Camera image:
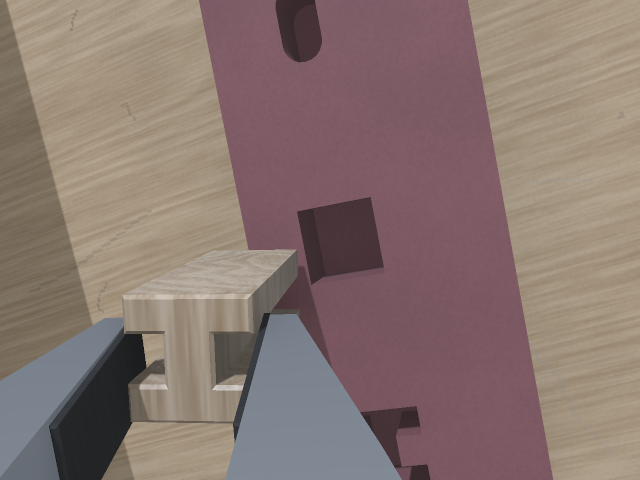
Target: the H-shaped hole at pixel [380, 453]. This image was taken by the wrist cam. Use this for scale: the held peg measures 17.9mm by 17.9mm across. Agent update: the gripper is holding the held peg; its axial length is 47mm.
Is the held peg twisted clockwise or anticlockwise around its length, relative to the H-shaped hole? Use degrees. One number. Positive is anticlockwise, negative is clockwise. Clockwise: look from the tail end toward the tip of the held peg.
-10

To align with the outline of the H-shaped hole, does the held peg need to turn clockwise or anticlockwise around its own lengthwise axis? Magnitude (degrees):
10 deg anticlockwise

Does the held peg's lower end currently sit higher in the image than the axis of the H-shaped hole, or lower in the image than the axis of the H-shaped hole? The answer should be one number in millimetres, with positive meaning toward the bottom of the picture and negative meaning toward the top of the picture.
-33.9

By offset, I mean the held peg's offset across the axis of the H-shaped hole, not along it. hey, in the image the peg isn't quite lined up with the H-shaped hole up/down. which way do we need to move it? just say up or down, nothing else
down

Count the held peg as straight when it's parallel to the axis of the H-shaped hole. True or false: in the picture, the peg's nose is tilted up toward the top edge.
True
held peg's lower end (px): x=256, y=291
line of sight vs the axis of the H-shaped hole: 25 deg
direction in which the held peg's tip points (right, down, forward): [0.10, -0.12, 0.99]
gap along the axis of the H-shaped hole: 3.2 mm
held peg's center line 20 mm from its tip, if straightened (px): x=220, y=310
